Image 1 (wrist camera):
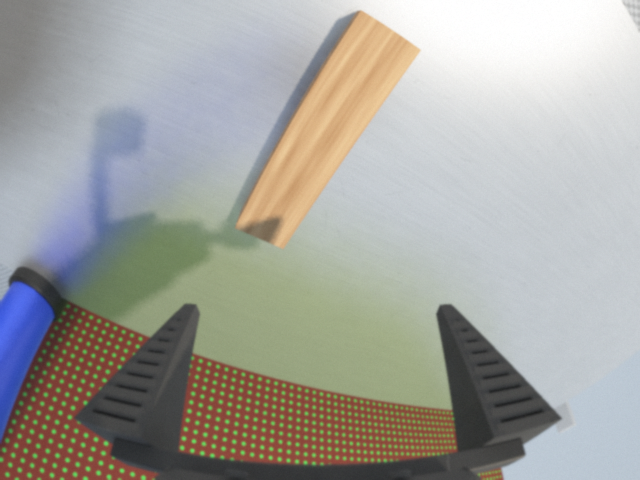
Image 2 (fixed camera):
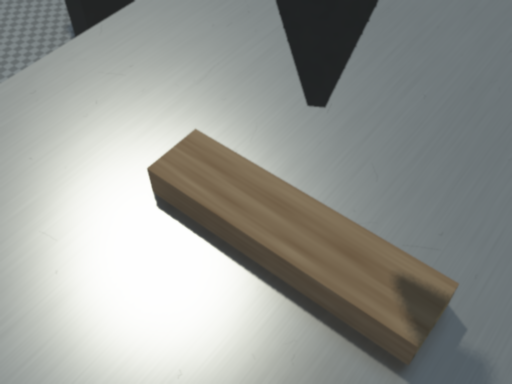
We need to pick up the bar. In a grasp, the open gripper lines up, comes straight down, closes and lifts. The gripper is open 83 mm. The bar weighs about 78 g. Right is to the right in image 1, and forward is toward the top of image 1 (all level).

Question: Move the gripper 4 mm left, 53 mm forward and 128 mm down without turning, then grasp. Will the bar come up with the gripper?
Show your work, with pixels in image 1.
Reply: Open fingertips: (241, 73) and (382, 72)
Their height above the table: 8 mm
Way in: a finger hits the bar at (385, 80).
Answer: No

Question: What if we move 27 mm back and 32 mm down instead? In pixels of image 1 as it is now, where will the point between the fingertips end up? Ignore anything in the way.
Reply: (317, 293)

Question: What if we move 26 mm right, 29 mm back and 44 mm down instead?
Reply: (371, 276)

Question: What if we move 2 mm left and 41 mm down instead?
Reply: (312, 235)

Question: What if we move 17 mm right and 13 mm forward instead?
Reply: (374, 286)

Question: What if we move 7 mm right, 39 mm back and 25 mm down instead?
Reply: (333, 320)

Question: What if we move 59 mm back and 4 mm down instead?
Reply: (318, 378)

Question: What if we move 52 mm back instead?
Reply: (318, 380)
